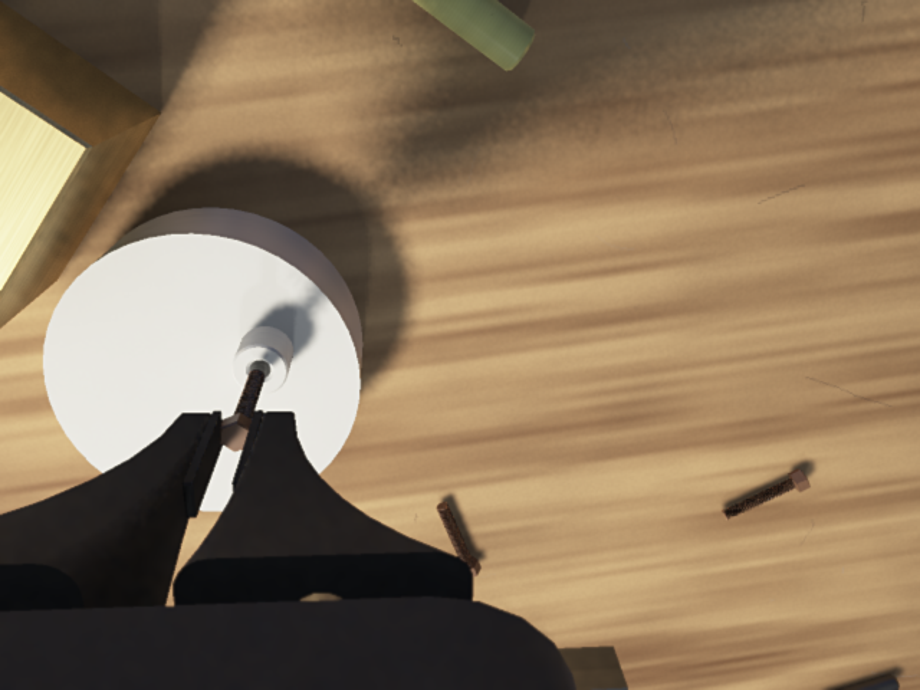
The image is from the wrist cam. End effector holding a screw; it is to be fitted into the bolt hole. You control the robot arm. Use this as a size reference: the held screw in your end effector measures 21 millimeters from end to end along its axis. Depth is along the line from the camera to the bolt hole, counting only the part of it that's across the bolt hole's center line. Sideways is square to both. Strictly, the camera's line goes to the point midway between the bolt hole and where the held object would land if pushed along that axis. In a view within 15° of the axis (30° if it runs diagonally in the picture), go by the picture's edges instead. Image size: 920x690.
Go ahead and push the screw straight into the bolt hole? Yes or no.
Yes. It's lined up and straight, so slide it straight in.
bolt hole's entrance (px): (259, 370)
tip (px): (256, 376)
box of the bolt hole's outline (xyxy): [248, 361, 270, 380]
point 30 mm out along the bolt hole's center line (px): (228, 461)
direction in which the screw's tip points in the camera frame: [-0.09, -0.39, 0.91]
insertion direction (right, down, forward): [-0.09, -0.40, 0.91]
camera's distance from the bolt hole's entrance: 14.3 cm
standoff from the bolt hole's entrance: 3 mm
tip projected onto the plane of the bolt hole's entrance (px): (259, 369)
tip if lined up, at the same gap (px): (257, 378)
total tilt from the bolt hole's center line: 0.1 degrees
